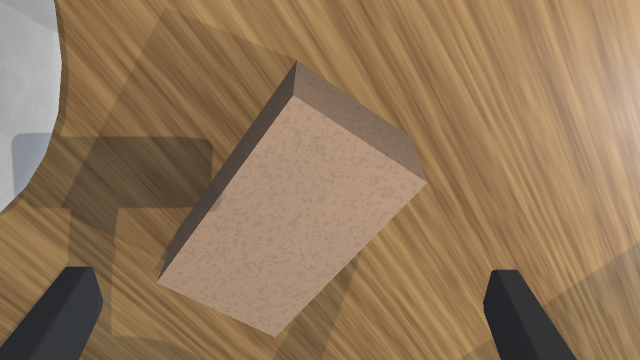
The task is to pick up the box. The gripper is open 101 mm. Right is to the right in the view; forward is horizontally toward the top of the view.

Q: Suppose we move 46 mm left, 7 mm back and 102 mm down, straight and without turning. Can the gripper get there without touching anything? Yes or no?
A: No

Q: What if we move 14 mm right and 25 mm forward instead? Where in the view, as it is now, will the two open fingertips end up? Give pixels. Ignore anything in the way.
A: (135, 207) and (568, 210)

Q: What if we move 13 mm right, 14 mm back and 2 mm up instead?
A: (156, 329) and (527, 331)

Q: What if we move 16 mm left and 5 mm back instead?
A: (40, 298) and (422, 300)

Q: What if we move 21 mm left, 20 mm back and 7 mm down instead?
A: (51, 316) and (396, 318)
